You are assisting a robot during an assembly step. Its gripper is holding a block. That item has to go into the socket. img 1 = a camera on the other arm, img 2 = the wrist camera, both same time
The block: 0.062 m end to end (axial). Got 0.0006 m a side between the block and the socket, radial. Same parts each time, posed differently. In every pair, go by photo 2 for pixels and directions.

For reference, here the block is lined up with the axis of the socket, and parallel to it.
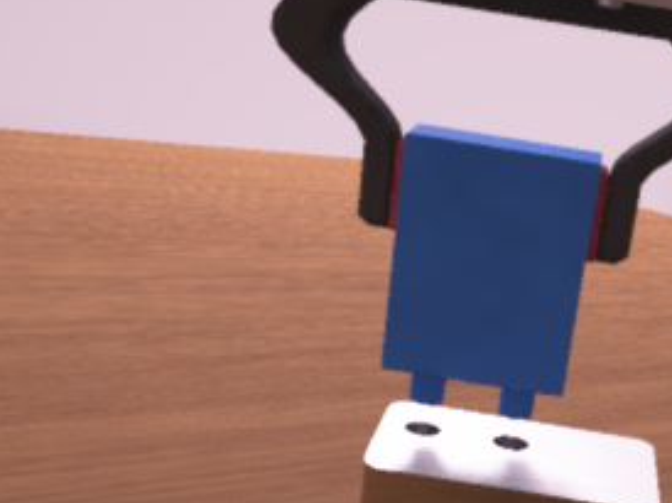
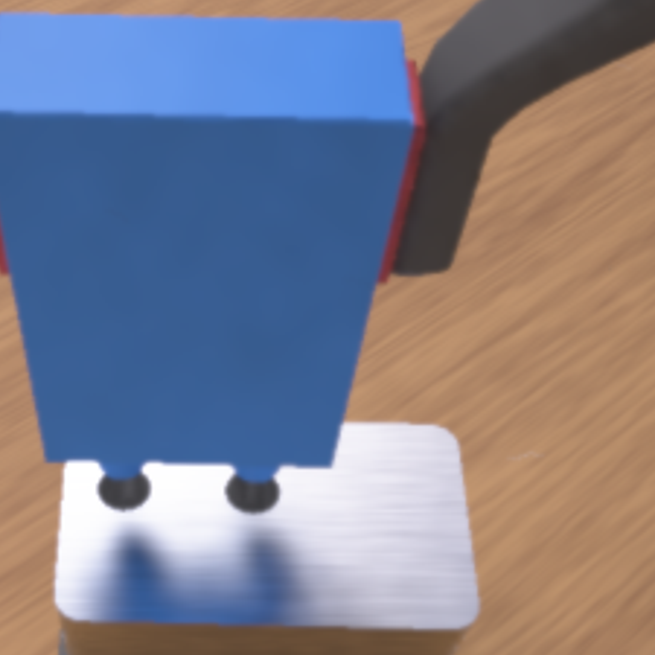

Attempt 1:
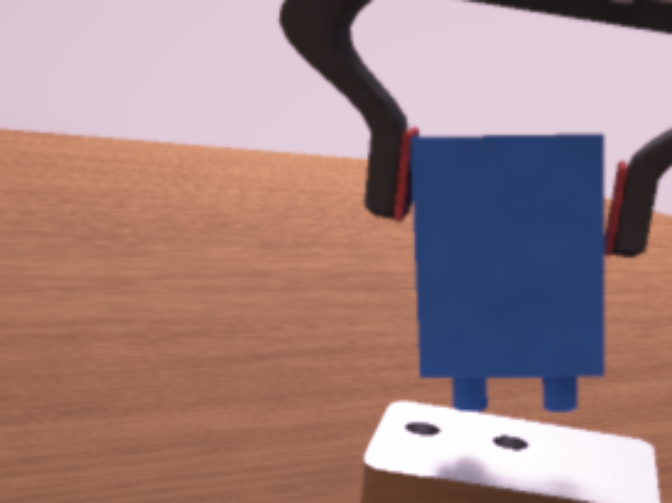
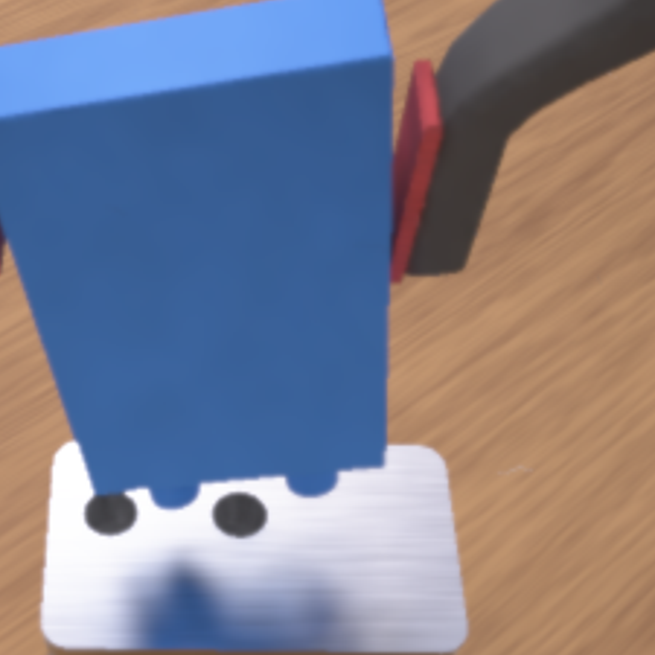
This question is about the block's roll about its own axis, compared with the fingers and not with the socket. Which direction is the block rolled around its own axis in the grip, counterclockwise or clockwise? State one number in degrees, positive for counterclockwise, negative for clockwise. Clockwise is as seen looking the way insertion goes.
-1
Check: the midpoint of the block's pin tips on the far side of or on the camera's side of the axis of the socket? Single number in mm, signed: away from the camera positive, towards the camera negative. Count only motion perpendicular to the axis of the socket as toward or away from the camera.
-1
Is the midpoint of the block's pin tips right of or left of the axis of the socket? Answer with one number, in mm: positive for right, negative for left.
11
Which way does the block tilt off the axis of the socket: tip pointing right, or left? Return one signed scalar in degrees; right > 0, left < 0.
10

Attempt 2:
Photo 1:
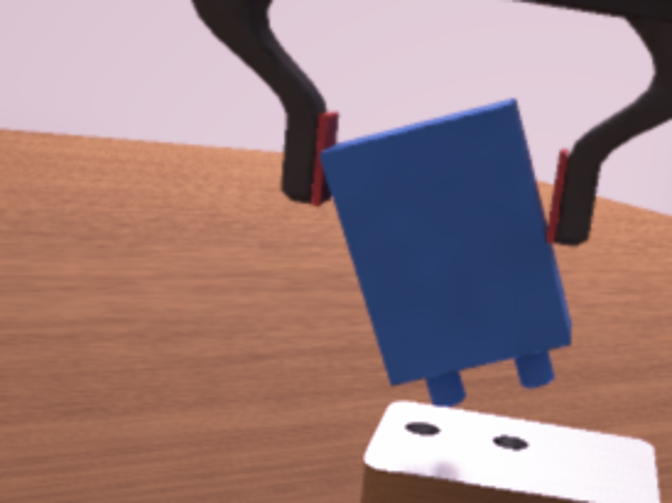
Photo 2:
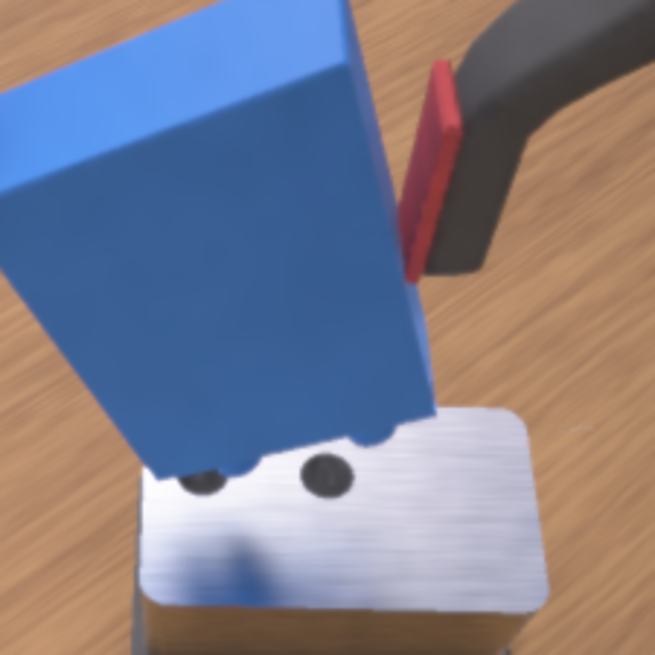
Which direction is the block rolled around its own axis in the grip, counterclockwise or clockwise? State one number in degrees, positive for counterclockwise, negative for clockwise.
1
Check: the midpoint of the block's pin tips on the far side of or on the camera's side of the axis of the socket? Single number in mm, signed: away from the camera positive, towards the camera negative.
-2
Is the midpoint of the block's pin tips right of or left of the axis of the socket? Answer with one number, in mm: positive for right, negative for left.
6
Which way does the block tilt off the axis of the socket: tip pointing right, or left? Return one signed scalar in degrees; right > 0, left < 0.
22

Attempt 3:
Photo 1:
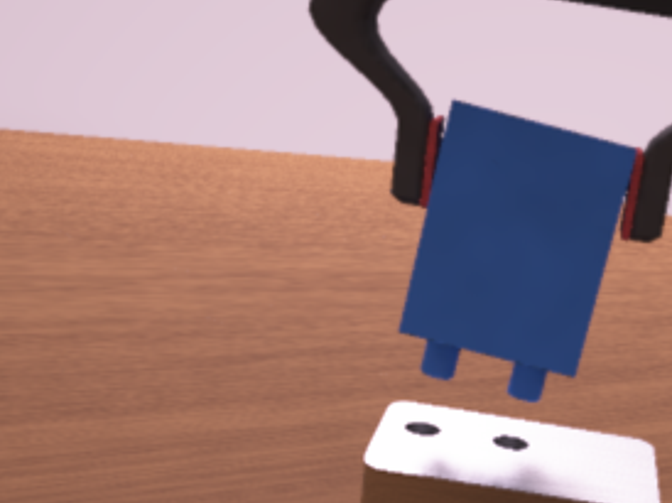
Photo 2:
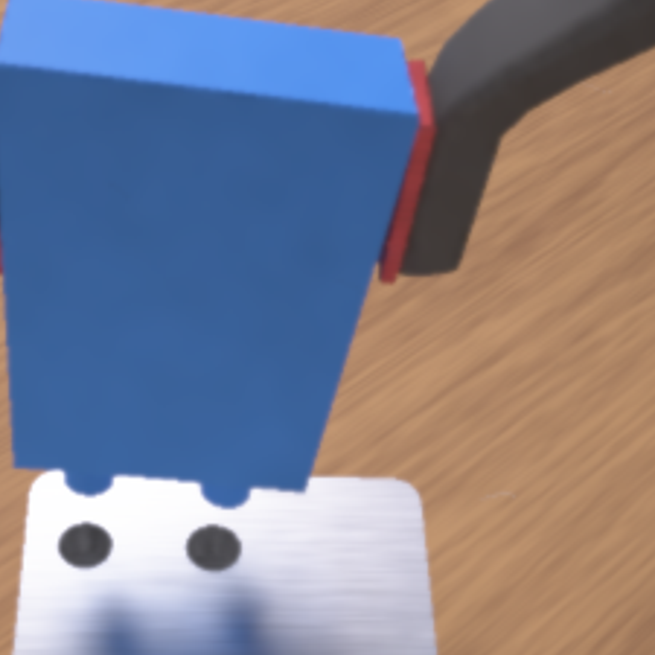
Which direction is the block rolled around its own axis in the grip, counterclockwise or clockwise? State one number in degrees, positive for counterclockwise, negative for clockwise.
0
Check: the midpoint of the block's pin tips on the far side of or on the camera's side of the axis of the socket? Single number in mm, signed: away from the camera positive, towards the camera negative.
3
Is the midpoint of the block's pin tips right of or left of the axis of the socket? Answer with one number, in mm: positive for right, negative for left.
2
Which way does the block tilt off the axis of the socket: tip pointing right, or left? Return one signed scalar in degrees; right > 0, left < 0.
-6

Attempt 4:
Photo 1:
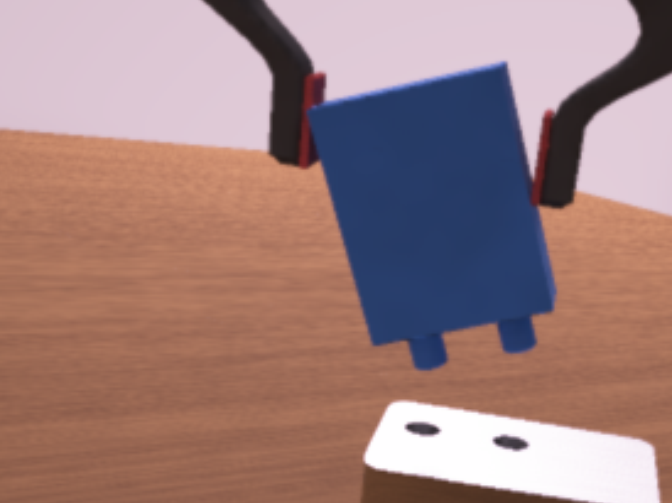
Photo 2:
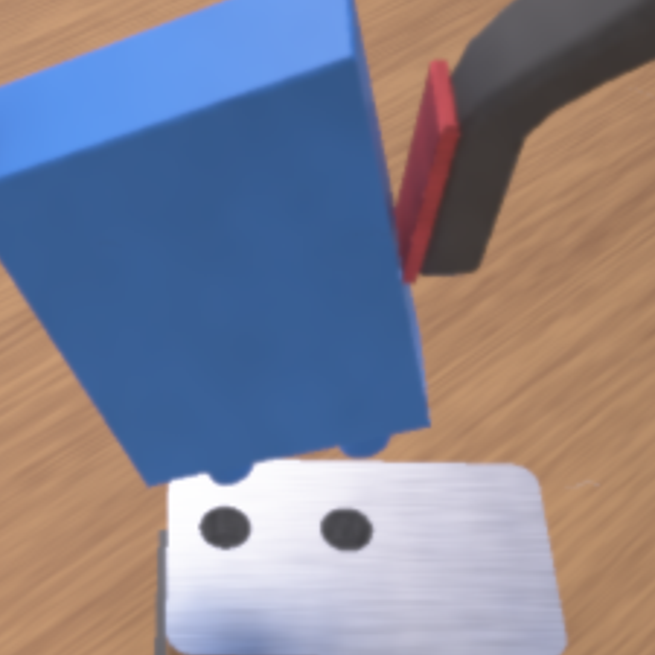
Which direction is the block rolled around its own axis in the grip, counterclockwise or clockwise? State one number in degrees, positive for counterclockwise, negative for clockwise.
0
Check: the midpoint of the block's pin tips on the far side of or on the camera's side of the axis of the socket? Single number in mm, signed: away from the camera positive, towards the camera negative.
0
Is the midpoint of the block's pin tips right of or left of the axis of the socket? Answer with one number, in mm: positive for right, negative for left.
0
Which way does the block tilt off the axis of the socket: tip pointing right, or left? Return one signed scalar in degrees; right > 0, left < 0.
21

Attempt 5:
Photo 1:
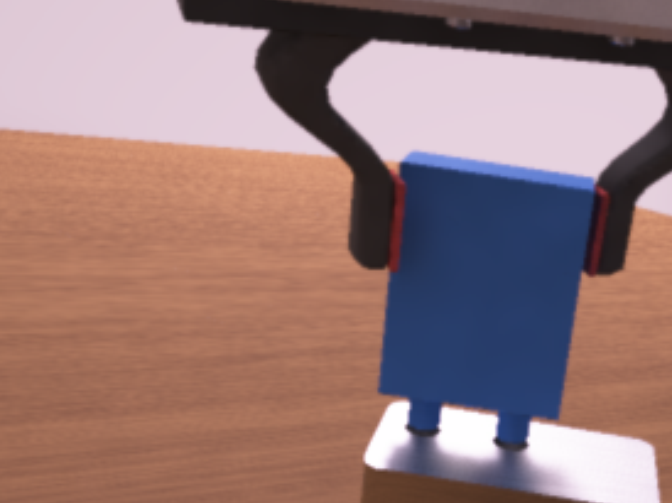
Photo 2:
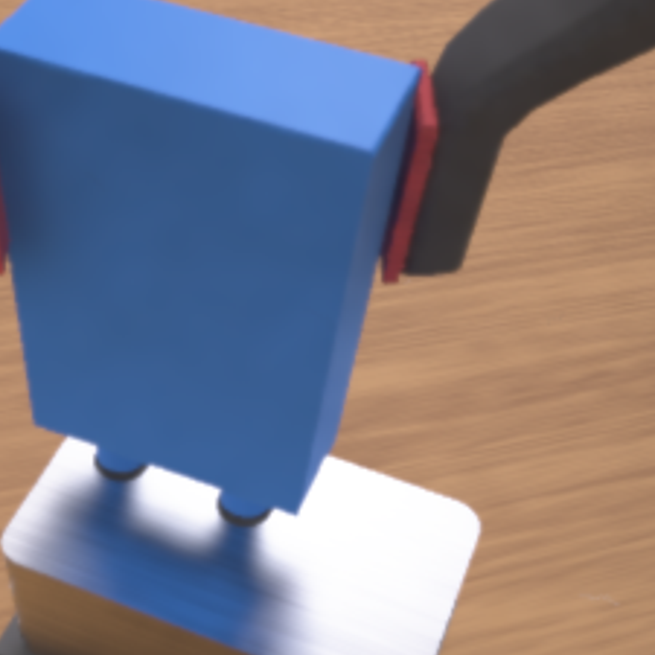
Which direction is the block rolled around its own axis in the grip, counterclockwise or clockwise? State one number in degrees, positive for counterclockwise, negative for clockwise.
-22
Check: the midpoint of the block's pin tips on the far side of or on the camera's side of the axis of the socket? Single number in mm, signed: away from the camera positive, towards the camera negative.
0
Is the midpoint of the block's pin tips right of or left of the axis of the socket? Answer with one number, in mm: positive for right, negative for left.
0
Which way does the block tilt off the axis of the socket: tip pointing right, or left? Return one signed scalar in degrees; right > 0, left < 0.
1
